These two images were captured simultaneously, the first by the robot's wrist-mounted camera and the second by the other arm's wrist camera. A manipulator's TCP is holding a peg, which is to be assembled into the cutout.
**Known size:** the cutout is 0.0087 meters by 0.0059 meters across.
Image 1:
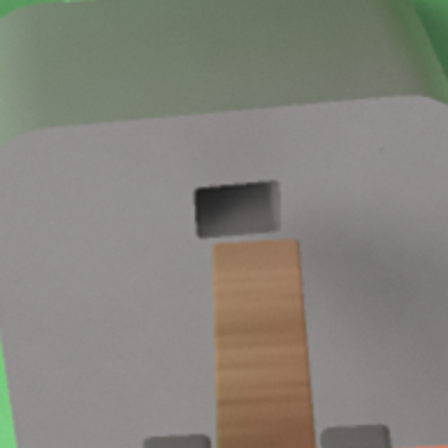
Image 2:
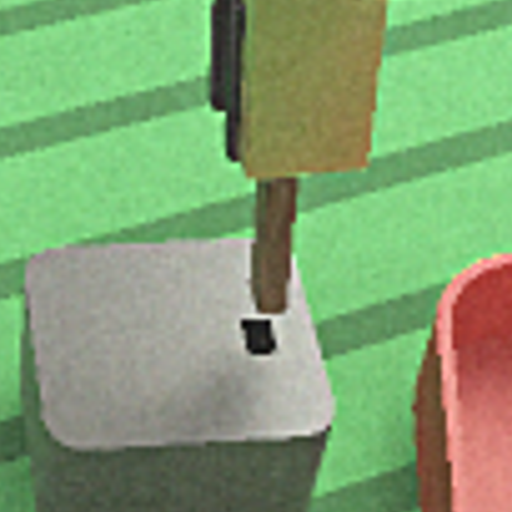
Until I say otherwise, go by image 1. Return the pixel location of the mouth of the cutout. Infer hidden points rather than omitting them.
[237, 209]

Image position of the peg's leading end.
[256, 265]

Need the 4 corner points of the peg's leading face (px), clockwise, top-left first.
[211, 243], [299, 238], [300, 286], [214, 291]

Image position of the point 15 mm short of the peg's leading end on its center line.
[261, 359]

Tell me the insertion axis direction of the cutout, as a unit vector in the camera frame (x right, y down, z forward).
[-0.10, -0.63, 0.77]

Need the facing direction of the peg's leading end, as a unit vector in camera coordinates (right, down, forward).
[-0.02, -0.69, 0.73]

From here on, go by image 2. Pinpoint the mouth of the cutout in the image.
[259, 336]

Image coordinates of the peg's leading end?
[268, 298]

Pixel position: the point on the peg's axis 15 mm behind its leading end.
[272, 236]

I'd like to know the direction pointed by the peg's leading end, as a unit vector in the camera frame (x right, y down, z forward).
[0.02, 0.72, 0.69]

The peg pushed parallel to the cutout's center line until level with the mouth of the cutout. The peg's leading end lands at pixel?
[260, 338]

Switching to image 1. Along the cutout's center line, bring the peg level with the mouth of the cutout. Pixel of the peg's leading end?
[243, 209]

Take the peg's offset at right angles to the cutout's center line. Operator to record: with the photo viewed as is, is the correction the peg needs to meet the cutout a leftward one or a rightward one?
Leftward

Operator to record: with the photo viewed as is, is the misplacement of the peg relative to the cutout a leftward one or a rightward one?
Rightward

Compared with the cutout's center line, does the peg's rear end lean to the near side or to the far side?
far side

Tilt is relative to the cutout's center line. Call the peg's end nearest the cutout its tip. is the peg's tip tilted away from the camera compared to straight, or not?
no

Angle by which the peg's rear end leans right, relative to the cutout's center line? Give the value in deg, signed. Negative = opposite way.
-5

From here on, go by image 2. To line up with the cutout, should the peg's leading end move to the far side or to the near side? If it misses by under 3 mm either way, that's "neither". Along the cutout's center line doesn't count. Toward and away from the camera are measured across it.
neither
